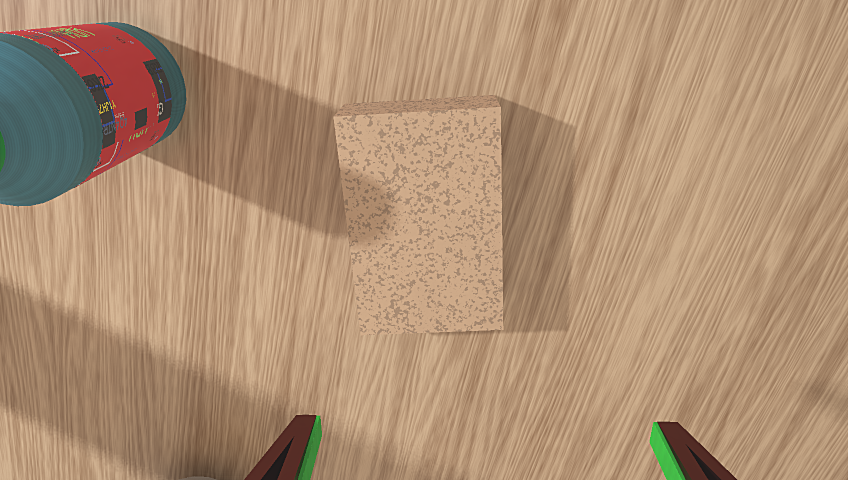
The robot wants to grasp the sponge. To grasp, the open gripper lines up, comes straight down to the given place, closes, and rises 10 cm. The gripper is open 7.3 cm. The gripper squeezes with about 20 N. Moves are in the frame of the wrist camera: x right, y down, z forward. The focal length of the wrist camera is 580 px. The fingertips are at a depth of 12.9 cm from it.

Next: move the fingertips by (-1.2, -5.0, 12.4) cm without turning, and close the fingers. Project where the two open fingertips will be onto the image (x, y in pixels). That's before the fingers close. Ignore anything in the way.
(344, 221) and (511, 222)

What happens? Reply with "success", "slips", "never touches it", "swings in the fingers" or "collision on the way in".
success
